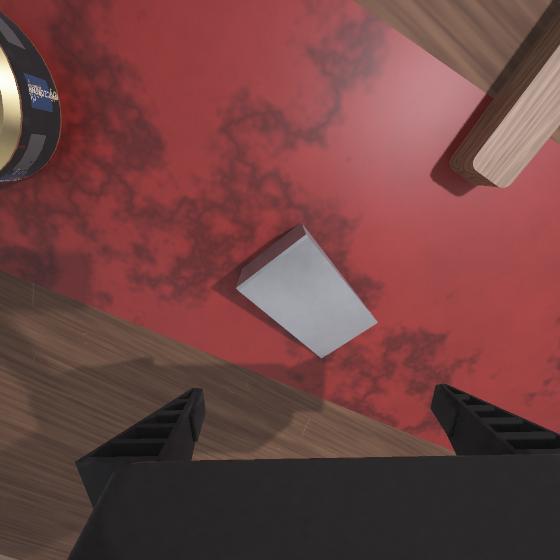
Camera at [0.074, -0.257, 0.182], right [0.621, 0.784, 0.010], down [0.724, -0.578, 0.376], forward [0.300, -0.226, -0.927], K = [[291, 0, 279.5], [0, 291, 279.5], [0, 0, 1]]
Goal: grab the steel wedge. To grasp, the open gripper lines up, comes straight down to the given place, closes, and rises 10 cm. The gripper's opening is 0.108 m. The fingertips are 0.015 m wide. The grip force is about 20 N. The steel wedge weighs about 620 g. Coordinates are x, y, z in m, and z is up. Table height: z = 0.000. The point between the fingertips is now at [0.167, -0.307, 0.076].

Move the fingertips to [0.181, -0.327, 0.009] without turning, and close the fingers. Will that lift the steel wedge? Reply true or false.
false

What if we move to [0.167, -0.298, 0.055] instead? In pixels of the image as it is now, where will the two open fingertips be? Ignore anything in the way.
[224, 363] and [427, 359]

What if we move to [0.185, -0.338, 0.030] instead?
[205, 387] and [369, 384]

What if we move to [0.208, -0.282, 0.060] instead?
[296, 402] and [494, 399]

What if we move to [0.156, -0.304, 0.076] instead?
[192, 382] and [426, 378]
